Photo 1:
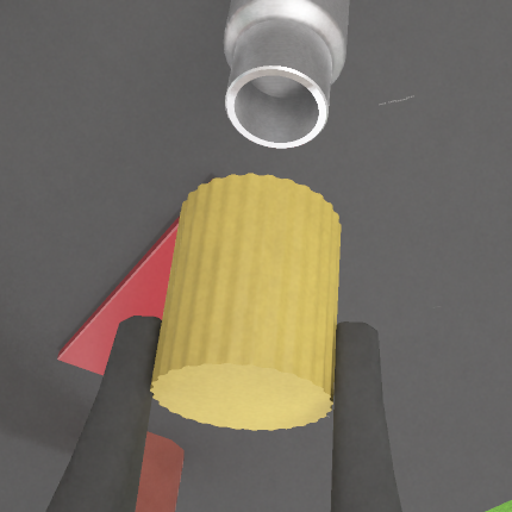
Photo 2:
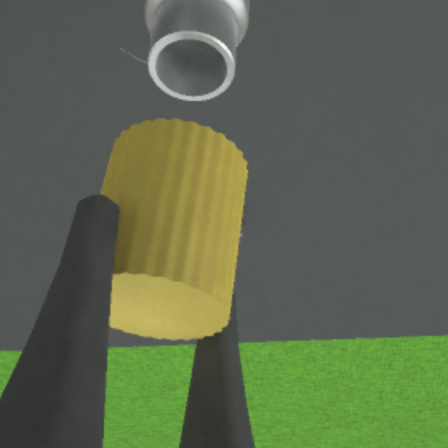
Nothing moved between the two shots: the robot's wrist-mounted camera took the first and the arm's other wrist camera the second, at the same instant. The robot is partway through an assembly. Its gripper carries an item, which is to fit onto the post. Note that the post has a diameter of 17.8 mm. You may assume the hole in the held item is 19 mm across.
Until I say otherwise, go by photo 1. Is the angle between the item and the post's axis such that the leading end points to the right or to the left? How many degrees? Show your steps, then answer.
Leading end at [261, 224]
20 mm back along its center line: [248, 343]
If it were straight, that would be at [245, 336]
The difference has a component of 3.6 px to the right
At about 7.28 px/mm, that's 3.6 / 7.28 = 0.5 mm
Its rear end leans asin(0.5 / 20) = 1° that way, so its leading end points to the left
=> Left, 1°
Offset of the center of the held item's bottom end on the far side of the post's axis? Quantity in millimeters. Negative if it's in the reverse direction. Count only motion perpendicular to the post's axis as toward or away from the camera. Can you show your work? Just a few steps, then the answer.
Photo 1: leading end at [261, 224], post at [276, 110]
Photo 2: leading end at [180, 164], post at [191, 69]
Let g be the gap along the axis, d the offset away from photo 1's camera, and s the offset to the right in photo 1
s ≈ 0.0 mm
In photo 1 it looks 16.9 mm out along the axis: 0.65 g + 0.76 d = 16.9
In photo 2 it looks -0.2 mm across the axis (right is positive): -0.83 d + 0.55 s = -0.2
Solving: g = 25.7 mm, d = 0.2 mm
=> 0.2
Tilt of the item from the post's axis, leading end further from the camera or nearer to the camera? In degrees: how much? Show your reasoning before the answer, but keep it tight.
If it were straight, the item would be seen about 50° from end-on
It's seen about 55° from end-on
Its rear end leans 55 - 50 = 5° further from the camera, so its leading end points nearer to the camera
=> Nearer, 5°
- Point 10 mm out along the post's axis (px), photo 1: [270, 151]
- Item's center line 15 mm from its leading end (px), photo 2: [166, 236]
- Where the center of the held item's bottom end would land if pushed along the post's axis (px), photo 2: [190, 69]
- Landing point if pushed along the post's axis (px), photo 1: [276, 112]
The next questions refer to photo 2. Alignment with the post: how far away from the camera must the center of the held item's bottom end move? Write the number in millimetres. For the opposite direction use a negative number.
-0.2
